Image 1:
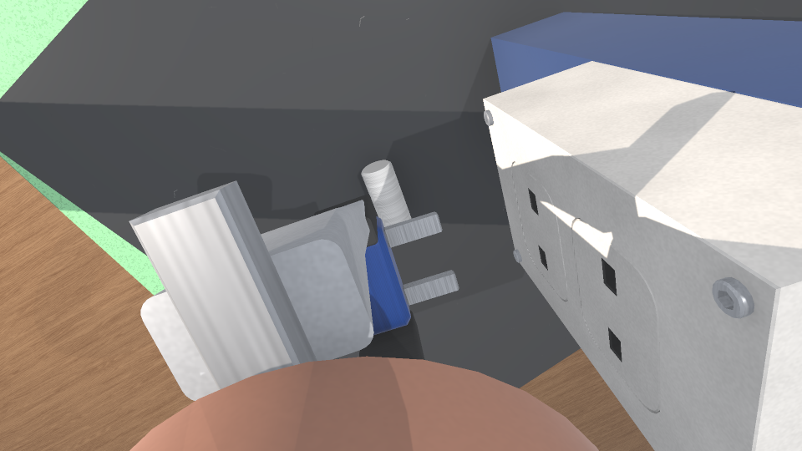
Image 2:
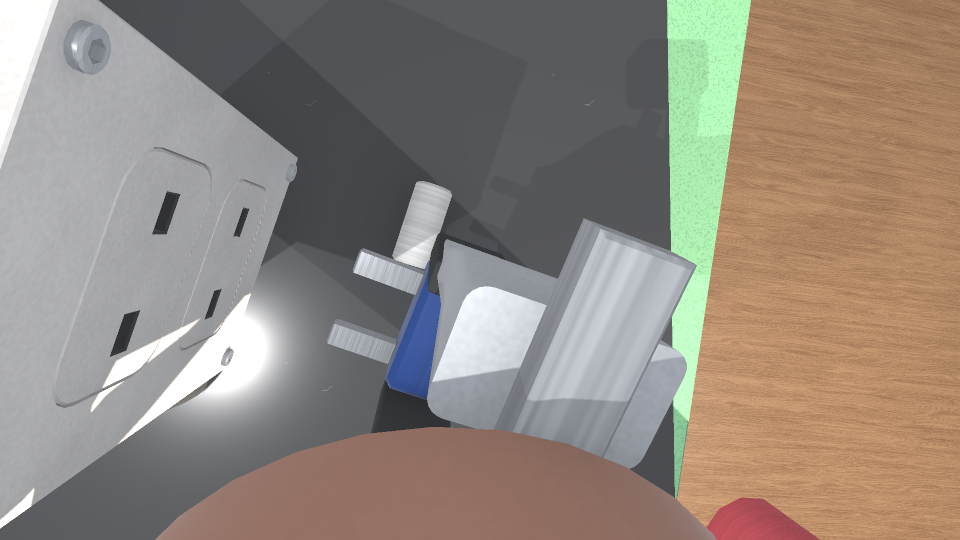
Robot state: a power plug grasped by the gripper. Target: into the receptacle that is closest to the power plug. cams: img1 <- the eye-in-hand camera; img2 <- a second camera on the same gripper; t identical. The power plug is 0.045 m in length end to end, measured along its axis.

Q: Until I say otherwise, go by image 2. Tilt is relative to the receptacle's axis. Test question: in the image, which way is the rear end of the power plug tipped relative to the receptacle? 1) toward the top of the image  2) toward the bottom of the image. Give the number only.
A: 2
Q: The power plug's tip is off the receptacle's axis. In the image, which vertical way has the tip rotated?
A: Up
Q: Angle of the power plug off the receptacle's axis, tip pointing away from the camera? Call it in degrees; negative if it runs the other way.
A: -1
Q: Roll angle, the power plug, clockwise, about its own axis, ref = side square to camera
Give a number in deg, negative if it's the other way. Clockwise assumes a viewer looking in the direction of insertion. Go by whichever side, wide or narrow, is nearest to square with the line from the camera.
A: -20
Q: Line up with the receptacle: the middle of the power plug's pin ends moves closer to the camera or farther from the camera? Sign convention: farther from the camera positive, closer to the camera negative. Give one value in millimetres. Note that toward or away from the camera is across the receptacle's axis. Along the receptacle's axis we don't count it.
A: -6.5
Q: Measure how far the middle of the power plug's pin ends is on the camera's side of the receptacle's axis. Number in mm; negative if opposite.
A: -6.5
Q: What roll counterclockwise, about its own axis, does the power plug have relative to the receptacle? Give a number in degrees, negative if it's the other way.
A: 13
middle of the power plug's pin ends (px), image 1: [448, 250]
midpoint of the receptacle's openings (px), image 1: [538, 230]
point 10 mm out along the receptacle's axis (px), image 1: [509, 240]
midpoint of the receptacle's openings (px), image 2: [227, 263]
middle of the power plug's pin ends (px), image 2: [343, 295]
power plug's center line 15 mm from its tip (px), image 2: [395, 313]
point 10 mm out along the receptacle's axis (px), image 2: [266, 275]
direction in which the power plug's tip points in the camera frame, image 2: [-0.92, -0.35, -0.16]
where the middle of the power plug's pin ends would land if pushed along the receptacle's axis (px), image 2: [236, 260]
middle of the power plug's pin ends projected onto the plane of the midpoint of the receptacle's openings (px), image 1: [530, 222]
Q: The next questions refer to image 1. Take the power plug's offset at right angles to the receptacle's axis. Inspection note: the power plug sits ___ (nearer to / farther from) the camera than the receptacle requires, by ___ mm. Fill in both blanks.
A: Farther from, 5.7 mm
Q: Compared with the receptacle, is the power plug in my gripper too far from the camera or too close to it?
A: It's too far from the camera.
